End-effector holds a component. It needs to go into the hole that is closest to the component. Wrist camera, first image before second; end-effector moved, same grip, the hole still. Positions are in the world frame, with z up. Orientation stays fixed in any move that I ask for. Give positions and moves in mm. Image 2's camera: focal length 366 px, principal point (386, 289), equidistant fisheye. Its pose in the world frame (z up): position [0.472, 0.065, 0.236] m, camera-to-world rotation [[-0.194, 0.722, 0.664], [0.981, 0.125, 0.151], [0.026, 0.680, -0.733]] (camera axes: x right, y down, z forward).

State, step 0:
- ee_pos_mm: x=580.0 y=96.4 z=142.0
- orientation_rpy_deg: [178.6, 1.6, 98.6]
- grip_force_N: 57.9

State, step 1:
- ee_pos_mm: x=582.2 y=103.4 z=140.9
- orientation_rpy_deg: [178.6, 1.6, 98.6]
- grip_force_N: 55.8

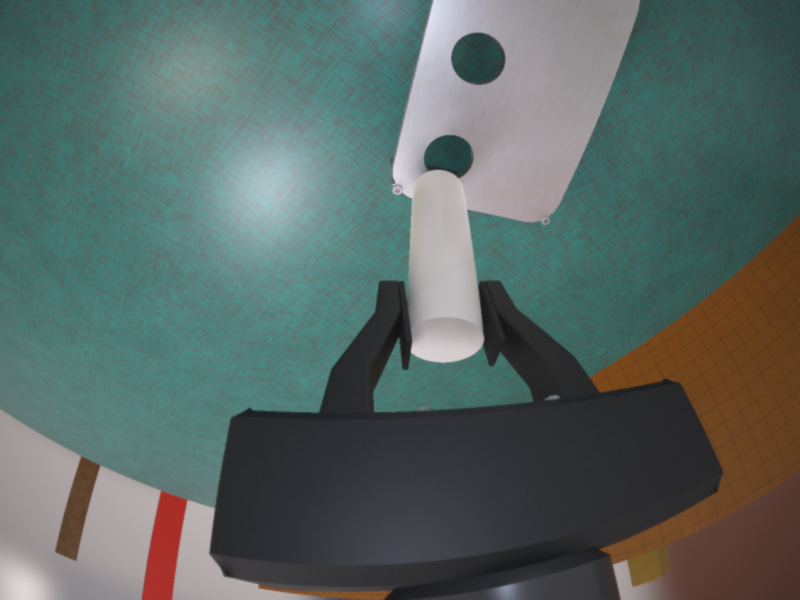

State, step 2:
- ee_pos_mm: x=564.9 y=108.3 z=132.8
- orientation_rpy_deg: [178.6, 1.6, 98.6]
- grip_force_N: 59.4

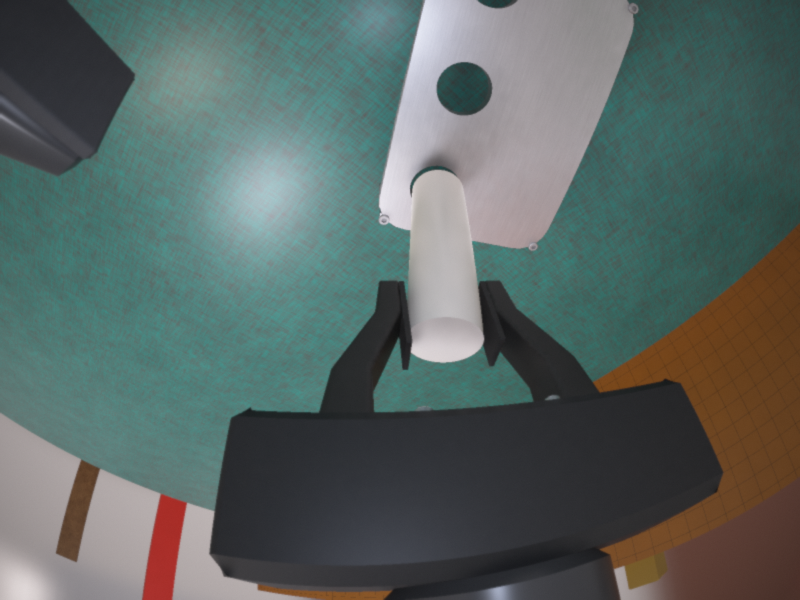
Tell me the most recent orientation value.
[178.6, 1.6, 98.6]
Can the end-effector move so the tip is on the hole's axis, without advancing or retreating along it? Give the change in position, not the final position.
x=2.5 y=0.3 z=0.0
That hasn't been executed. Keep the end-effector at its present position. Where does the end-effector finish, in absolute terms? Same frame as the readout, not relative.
x=564.9 y=108.3 z=132.8
